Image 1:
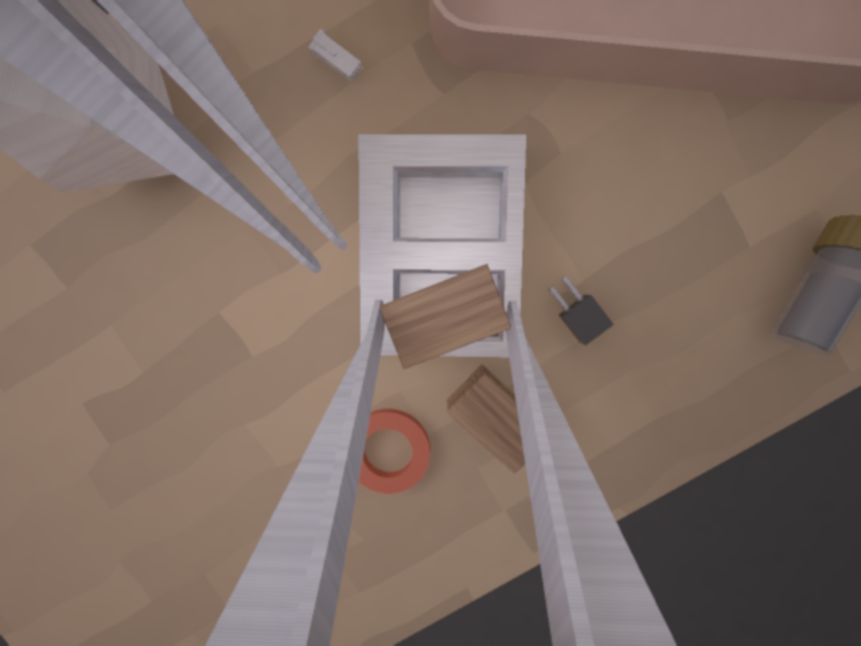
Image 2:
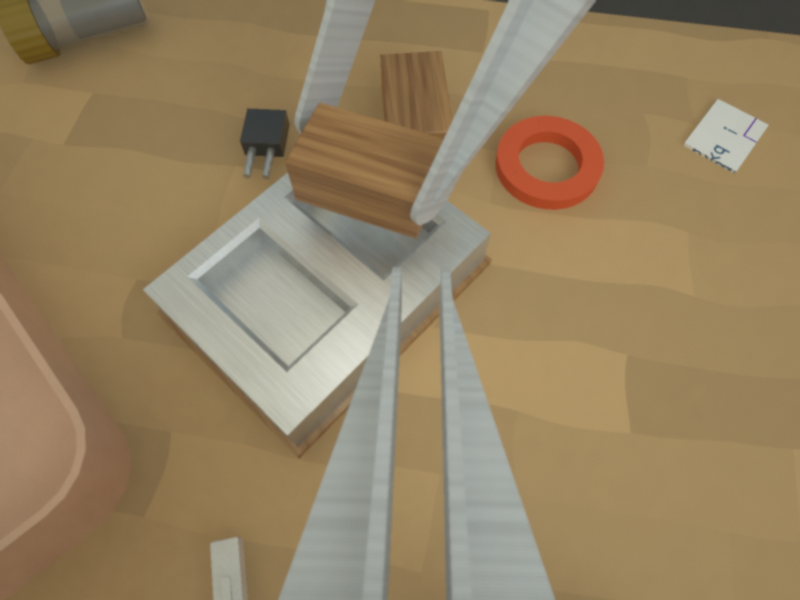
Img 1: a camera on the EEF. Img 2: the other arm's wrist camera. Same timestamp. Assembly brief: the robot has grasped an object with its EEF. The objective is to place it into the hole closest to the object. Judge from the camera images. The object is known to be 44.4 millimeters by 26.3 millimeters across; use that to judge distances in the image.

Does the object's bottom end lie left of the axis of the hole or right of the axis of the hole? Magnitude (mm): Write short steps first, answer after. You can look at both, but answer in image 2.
Leading end at (369, 190), hole at (364, 209)
Gap along the axis ≈ 10.7 mm
Pushed straight in, it lands at (371, 207)
Its miss has a component of 7.1 px right
Scale that way ≈ 2.74 px/mm
Offset = 7.1 / 2.74 = 2.6 mm
Answer: Right, 2.6 mm
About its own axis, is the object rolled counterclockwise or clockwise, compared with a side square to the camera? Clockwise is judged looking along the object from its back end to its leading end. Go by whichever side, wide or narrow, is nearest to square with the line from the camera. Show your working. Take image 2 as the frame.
Across its leading end, its midline runs from (313, 172) to (428, 208)
Square to the camera, that would run from (307, 195) to (431, 185)
So it's rolled about 26° clockwise
Answer: Clockwise
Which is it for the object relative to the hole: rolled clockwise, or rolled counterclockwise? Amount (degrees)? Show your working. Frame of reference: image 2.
Across its leading end, its midline runs from (313, 172) to (428, 208)
Matched to the hole, that would run from (326, 156) to (415, 226)
So it's rolled about 22° counterclockwise
Answer: Counterclockwise, 22 degrees
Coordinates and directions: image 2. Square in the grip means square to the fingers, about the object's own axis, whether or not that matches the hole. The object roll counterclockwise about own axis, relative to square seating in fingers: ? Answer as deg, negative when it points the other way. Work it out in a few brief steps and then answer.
Across its leading end, its midline runs from (313, 172) to (428, 208)
Square in the fingers, that would run from (326, 156) to (415, 226)
So it's rolled about 22° counterclockwise
Answer: 22
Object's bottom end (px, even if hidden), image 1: (445, 312)
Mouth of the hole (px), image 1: (448, 305)
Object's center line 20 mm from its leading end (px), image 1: (444, 316)
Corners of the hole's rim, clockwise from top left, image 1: (397, 273), (500, 274), (499, 337), (397, 336)
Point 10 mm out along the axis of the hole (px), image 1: (448, 307)
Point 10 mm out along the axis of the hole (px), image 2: (362, 192)
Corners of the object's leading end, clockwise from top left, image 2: (327, 146), (440, 180), (415, 238), (298, 200)
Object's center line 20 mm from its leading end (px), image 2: (366, 153)
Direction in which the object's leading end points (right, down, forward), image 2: [0.01, 0.42, 0.91]
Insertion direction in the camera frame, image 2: [0.00, 0.43, 0.90]
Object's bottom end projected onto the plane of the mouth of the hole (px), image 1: (445, 310)
